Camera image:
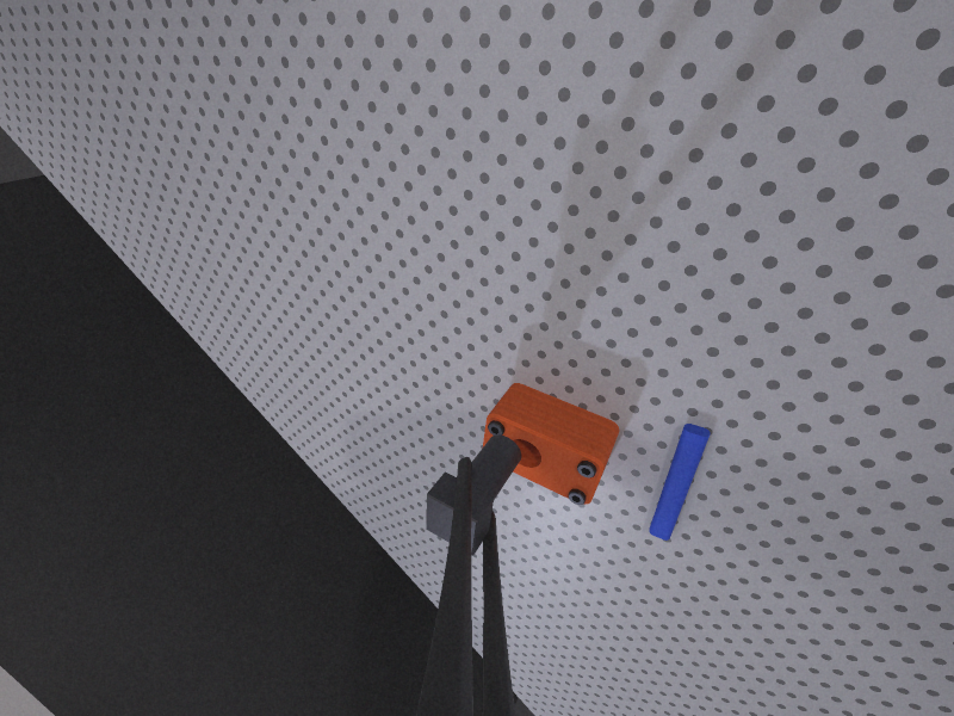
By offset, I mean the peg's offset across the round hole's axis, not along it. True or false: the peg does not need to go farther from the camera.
False
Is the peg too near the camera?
Yes
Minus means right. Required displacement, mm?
-7.1 mm
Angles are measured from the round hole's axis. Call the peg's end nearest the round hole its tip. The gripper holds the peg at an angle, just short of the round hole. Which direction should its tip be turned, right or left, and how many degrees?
Left, 2 degrees
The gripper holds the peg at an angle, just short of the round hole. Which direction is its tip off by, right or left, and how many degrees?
Right, 2 degrees
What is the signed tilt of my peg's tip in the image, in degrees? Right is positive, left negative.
2°
